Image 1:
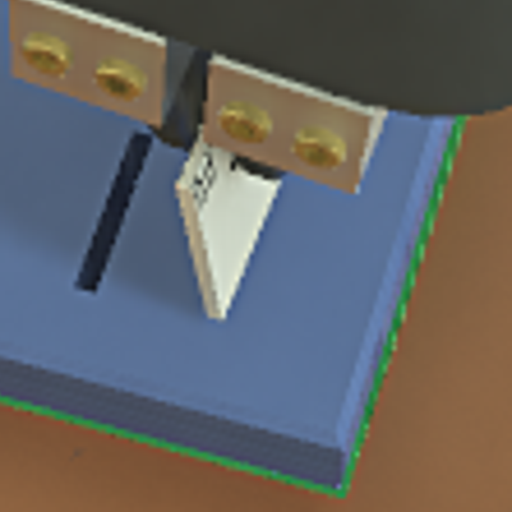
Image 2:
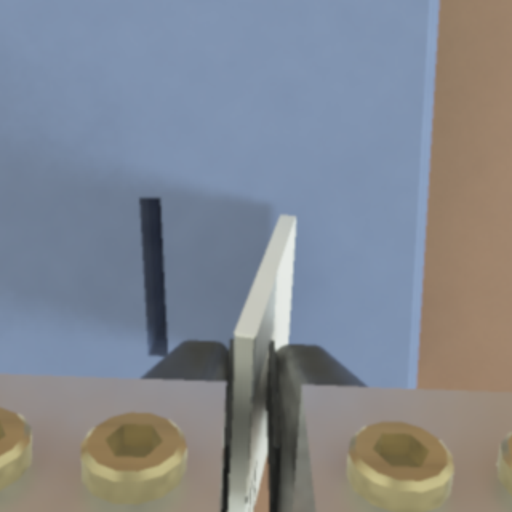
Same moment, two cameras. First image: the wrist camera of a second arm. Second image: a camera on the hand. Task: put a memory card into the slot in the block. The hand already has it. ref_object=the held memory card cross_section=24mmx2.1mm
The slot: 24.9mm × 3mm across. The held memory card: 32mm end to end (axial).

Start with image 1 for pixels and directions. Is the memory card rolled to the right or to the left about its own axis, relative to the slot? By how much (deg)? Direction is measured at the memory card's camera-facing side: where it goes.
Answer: left, 3.1 deg

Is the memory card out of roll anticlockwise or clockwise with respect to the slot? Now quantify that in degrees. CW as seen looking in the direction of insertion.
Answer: clockwise, 3.1 deg

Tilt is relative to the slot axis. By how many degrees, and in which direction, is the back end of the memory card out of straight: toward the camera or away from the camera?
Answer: 2.1°, away from the camera

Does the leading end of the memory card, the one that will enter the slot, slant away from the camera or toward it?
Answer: toward

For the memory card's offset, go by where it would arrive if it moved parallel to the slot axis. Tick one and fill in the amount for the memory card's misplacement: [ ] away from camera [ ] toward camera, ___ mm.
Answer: Toward camera, 7.4 mm

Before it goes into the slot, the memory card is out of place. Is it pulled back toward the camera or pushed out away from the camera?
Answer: Pulled back

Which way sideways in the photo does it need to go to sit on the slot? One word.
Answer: left

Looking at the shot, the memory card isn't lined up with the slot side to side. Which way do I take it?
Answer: Left

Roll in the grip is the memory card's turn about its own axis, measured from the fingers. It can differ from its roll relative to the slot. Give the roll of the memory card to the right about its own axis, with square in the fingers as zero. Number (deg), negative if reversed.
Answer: 0.0

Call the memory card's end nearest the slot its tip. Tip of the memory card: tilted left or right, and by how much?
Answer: Right by 5.3°
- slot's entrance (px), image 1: (114, 210)
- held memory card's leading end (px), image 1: (247, 241)
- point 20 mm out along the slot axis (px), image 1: (105, 131)
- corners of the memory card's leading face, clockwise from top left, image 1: (271, 164), (285, 167), (223, 321), (207, 316)
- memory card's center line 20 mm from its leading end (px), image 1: (230, 158)
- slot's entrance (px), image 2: (154, 279)
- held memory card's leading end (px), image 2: (283, 295)
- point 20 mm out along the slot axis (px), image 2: (120, 353)
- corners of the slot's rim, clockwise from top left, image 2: (139, 197), (160, 197), (168, 356), (148, 356)
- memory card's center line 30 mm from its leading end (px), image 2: (243, 430)
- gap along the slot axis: 0.25 cm
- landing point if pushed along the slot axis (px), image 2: (284, 287)
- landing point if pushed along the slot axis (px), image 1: (247, 250)
